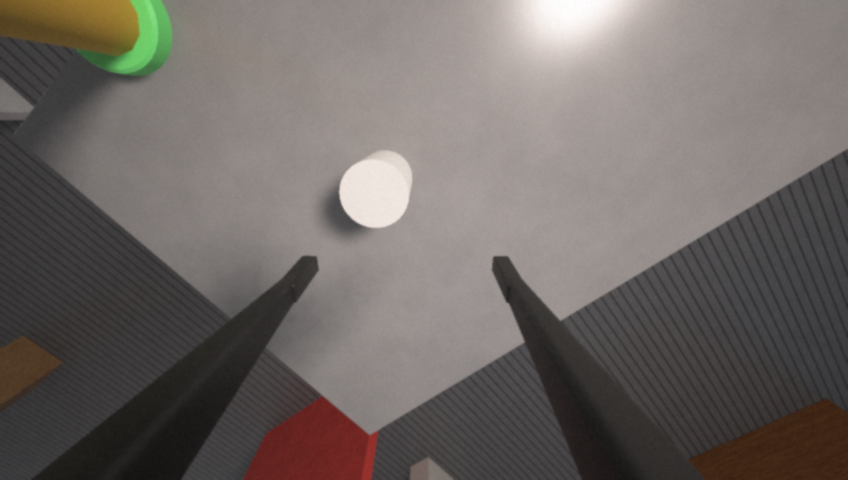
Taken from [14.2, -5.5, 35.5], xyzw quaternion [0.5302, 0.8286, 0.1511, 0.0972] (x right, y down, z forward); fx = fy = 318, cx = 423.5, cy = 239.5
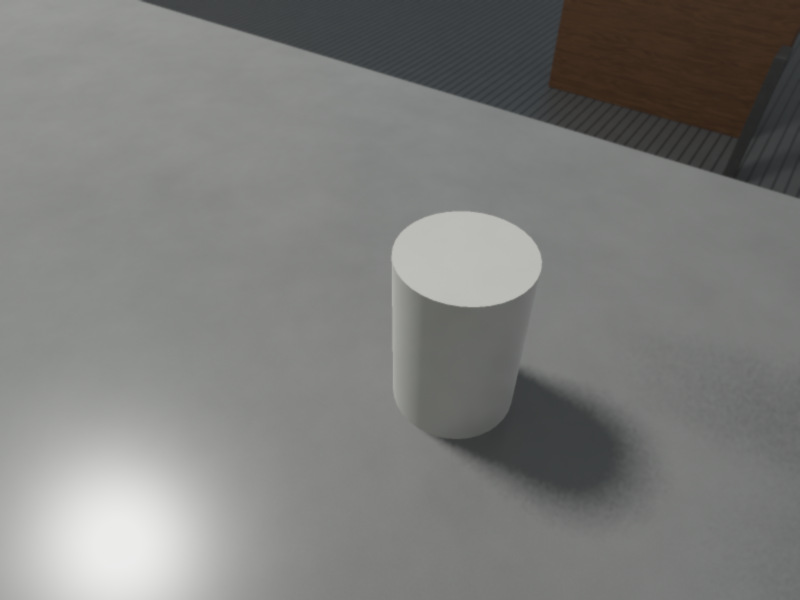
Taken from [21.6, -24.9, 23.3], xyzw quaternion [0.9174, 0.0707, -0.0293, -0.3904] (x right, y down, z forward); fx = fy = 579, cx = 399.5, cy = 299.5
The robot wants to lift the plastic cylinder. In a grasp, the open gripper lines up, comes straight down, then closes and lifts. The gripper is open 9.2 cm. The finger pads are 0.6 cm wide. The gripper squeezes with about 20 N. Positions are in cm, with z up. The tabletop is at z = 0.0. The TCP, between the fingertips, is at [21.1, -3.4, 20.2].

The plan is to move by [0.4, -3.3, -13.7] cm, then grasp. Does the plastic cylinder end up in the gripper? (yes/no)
yes

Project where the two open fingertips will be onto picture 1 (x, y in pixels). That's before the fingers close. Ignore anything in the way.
[329, 190] and [429, 190]
